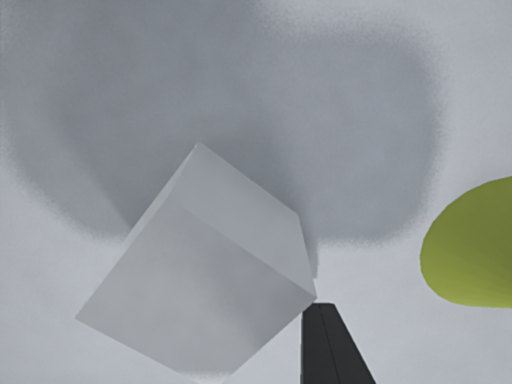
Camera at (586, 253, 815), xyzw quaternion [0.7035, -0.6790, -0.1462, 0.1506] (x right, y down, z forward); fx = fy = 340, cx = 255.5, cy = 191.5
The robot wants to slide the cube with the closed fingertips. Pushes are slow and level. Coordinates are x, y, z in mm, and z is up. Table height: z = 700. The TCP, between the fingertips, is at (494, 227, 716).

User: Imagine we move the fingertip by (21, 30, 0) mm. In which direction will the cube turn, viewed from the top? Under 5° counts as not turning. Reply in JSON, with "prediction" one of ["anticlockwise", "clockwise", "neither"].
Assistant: {"prediction": "neither"}

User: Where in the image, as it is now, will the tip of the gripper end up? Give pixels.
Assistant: (237, 260)

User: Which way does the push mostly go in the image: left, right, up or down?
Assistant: left

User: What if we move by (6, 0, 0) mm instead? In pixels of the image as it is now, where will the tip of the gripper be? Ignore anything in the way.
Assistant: (318, 297)

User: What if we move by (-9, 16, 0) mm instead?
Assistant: (273, 325)
